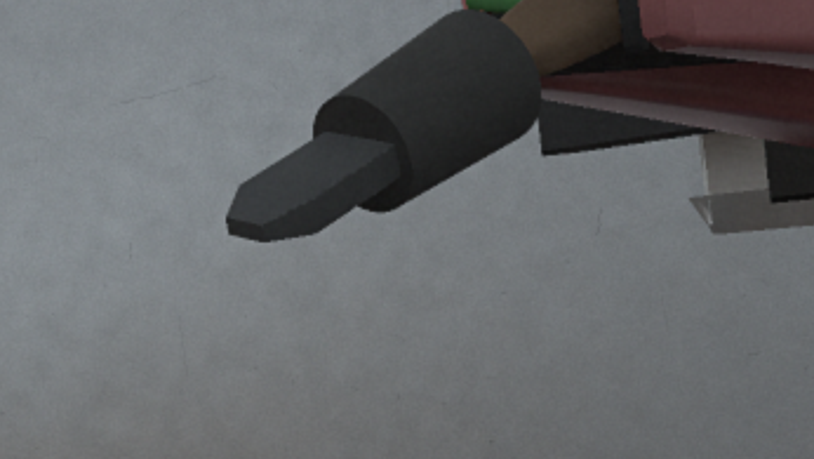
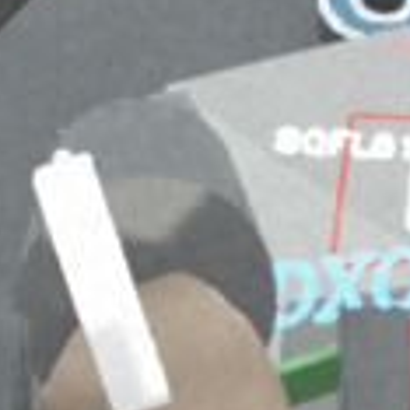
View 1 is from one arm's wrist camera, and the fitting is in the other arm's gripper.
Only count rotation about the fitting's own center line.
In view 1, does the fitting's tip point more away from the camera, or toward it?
toward
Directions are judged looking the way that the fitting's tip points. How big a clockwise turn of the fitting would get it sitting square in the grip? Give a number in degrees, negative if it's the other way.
17.4
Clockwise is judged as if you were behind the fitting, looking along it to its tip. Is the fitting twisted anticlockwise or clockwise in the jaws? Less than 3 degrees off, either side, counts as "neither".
anticlockwise
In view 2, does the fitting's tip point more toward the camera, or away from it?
away
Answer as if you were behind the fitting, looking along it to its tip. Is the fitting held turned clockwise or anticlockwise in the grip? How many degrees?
anticlockwise, 17.4 degrees
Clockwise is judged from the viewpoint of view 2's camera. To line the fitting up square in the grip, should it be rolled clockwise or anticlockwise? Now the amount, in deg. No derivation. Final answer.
clockwise, 17.4 degrees
